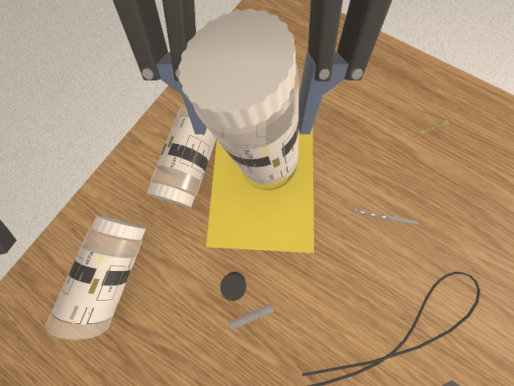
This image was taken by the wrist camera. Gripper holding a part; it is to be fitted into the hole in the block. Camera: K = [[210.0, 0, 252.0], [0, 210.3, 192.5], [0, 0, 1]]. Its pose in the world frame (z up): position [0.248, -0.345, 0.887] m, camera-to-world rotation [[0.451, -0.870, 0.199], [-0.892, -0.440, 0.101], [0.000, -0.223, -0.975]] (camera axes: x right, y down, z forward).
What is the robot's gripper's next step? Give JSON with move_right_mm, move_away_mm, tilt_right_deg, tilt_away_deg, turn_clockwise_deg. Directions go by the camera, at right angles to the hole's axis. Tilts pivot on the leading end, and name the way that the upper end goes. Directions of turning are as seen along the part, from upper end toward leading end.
{"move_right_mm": -0.8, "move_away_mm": 3.2, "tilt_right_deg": 12, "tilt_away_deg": 2, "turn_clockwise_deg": 0}
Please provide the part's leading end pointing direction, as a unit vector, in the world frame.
[0.10, -0.18, -0.98]
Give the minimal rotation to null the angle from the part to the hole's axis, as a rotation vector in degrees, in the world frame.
[11, 6, 0]
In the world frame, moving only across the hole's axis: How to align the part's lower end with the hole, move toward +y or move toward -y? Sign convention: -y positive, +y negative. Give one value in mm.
-1.6
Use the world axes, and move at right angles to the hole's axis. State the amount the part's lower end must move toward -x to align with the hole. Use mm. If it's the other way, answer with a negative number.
-2.9
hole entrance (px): (267, 160)
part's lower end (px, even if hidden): (268, 157)
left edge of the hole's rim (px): (239, 155)
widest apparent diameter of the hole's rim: 56 px
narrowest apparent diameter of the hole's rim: 52 px
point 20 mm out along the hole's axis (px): (268, 152)
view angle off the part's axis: 23°
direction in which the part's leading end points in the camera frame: [0.21, 0.22, 0.95]
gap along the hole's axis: 15.9 mm
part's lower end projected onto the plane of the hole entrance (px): (267, 164)
